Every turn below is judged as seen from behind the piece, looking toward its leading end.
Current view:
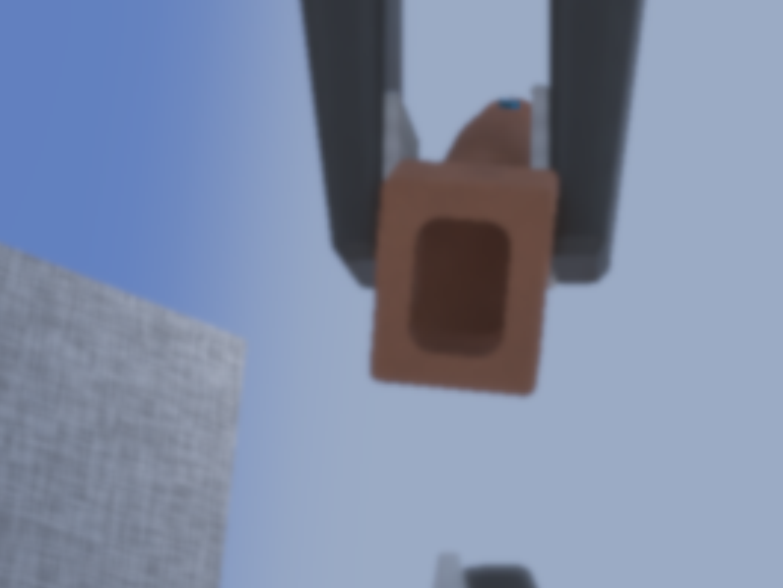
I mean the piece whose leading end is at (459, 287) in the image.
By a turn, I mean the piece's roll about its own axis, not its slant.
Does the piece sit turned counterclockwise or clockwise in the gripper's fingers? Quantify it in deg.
counterclockwise, 6.6°
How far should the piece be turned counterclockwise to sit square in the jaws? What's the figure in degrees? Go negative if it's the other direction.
-6.6
